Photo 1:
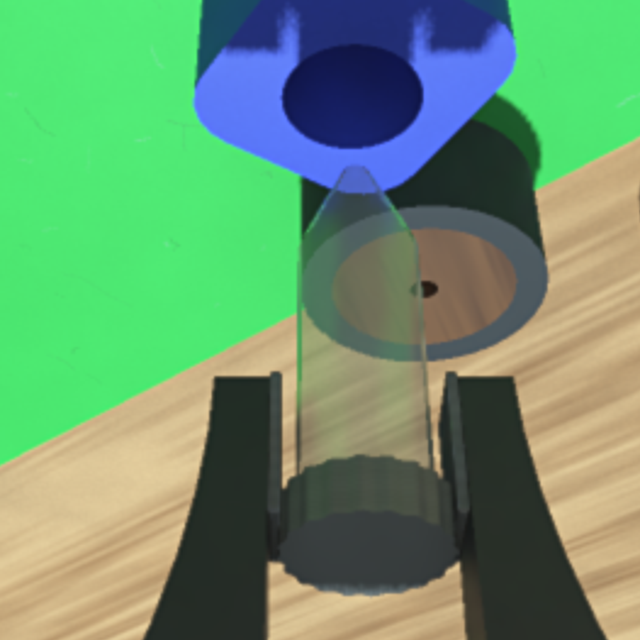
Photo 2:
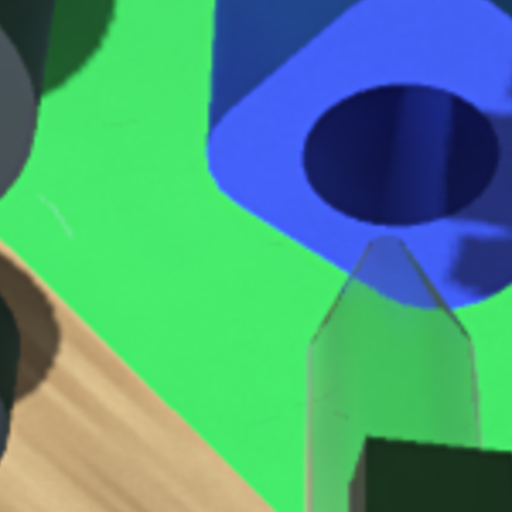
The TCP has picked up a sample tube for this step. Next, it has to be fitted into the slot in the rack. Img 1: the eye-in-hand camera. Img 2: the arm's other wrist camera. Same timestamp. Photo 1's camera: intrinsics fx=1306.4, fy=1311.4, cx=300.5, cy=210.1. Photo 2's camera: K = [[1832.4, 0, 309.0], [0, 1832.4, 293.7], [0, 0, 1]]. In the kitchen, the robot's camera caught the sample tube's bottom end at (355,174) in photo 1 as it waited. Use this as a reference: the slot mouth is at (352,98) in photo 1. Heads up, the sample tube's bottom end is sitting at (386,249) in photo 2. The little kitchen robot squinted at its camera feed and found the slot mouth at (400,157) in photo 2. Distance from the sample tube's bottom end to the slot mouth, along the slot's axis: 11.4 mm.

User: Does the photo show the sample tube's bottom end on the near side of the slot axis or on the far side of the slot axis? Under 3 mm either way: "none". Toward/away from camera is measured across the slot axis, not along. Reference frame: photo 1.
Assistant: none
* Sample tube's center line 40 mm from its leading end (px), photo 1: (364,468)
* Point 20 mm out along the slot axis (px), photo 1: (357,219)
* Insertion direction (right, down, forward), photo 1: [0.00, -0.74, 0.67]
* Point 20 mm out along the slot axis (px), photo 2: (408,326)
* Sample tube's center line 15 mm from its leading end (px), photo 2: (391,384)
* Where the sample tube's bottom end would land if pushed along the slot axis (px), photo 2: (382,156)
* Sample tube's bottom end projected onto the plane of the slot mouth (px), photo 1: (353,108)
